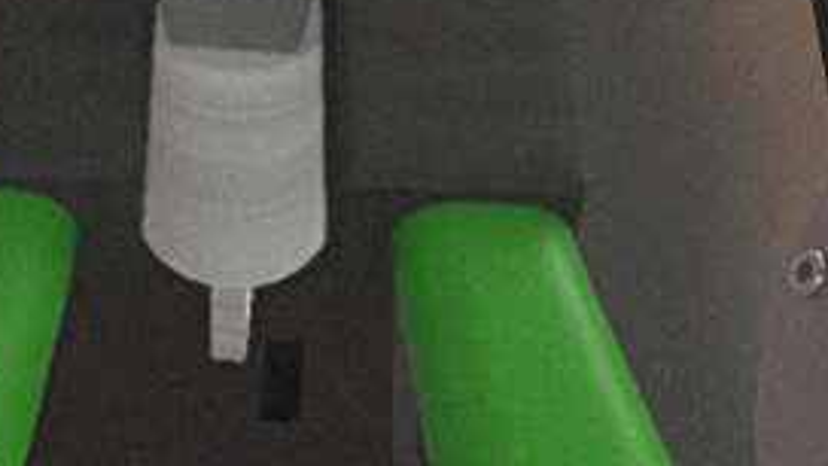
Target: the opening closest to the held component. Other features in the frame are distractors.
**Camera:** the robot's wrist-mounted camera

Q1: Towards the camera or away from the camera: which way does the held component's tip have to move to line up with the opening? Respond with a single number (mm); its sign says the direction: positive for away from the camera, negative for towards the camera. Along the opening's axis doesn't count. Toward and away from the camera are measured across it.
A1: 2

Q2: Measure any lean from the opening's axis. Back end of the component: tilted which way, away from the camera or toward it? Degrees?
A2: Toward the camera, 4°

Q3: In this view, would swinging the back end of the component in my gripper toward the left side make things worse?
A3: No

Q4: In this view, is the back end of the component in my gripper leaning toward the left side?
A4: No

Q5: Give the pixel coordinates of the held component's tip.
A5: [231, 324]

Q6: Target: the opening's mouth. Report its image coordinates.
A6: [280, 380]

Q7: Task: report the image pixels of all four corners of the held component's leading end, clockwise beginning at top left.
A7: [218, 287], [251, 289], [245, 363], [211, 360]

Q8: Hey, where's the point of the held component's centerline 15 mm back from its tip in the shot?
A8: [235, 161]

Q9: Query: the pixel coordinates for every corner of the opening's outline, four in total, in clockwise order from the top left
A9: [262, 341], [303, 340], [299, 420], [257, 421]

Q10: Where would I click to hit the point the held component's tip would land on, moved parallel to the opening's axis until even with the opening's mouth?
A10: [258, 412]

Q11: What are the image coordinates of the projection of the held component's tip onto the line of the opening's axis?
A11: [255, 291]
